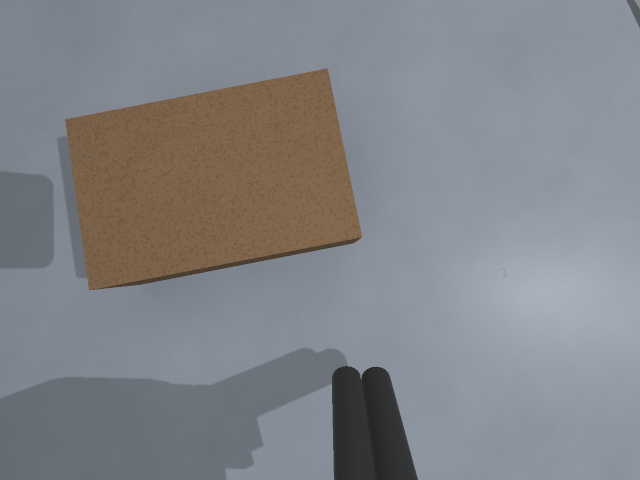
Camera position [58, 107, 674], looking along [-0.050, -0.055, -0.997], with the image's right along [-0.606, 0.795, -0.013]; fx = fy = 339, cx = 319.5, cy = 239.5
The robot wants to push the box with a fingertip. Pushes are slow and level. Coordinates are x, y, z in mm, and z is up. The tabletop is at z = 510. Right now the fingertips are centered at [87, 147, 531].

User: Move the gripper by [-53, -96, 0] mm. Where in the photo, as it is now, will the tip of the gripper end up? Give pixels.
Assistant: [255, 142]

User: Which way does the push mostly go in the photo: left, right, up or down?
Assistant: up

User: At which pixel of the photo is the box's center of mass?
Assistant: [224, 187]

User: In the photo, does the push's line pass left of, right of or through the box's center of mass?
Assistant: Right of it

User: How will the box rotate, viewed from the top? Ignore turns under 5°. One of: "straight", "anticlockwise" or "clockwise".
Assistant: anticlockwise

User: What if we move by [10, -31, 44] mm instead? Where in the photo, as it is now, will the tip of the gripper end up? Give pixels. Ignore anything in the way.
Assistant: [268, 392]
